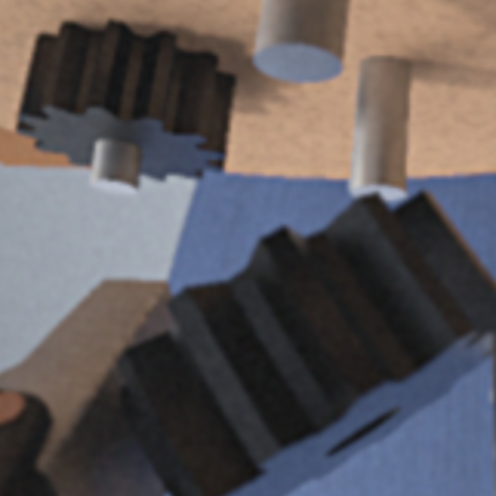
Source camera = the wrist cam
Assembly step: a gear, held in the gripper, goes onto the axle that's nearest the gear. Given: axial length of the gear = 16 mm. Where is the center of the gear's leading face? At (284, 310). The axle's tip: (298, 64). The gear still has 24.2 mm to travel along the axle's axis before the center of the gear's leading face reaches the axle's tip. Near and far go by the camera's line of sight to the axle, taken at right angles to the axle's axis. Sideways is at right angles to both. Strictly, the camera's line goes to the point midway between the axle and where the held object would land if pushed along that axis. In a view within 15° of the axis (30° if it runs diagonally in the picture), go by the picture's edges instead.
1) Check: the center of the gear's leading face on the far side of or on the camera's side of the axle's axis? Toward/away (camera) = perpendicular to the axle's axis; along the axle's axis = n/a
far side
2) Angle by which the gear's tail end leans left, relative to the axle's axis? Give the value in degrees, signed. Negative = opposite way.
-33
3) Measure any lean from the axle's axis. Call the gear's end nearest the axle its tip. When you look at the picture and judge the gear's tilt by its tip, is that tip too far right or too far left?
The tip is too far left.
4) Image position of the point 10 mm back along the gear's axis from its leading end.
(332, 386)
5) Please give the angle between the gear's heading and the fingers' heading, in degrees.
56
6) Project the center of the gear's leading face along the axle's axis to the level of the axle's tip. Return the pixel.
(299, 105)
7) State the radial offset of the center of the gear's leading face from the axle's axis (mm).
11.7
